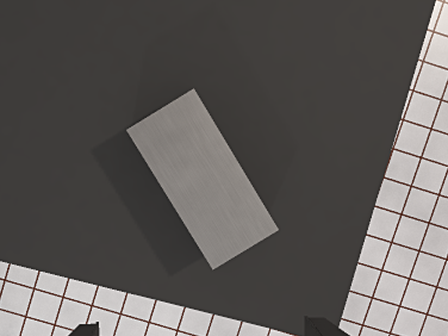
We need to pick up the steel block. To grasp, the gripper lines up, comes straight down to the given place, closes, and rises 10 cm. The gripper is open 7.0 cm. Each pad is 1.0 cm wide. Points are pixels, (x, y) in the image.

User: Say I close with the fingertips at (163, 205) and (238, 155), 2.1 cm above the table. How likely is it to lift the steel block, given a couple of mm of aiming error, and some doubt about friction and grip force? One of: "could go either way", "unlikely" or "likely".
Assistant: could go either way
